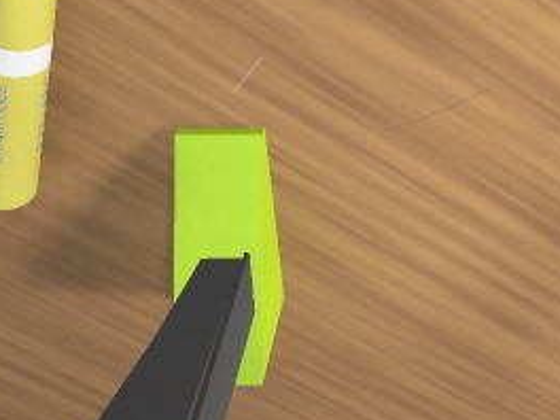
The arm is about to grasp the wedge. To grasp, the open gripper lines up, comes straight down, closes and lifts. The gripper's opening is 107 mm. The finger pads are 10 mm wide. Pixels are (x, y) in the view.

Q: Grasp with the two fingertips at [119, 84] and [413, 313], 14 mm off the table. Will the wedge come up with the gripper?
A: No.
